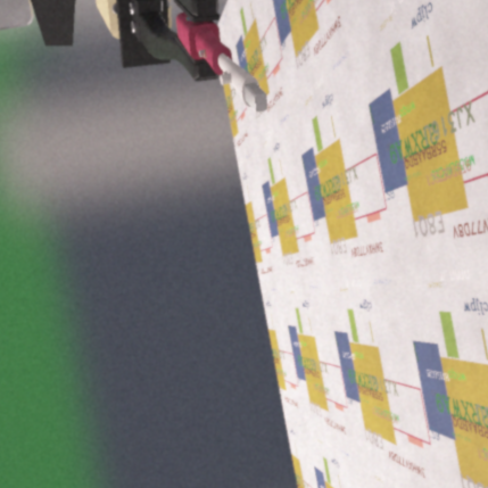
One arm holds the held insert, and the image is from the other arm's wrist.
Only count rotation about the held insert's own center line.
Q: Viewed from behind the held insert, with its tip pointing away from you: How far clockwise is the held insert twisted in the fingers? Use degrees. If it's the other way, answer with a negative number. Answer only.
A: 5
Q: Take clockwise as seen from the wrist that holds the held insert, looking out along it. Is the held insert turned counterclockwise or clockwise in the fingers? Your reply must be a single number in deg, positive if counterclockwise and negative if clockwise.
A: -5
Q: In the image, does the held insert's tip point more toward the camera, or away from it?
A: toward
